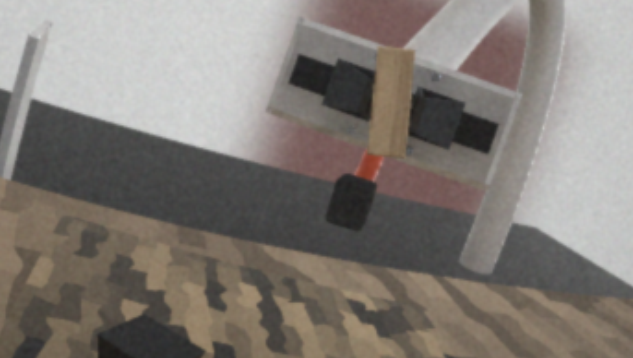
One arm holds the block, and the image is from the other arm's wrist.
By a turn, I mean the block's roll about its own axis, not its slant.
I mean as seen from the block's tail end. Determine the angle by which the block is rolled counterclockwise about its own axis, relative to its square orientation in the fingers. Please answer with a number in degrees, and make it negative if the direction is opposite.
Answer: -14
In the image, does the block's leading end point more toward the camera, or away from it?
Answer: Toward
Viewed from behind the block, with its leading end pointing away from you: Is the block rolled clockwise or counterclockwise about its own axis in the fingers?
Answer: Clockwise
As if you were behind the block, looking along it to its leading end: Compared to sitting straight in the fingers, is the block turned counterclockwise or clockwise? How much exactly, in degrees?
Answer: Clockwise, 14°
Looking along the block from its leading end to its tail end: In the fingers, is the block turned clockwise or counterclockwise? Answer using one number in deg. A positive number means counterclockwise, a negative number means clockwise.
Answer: 14
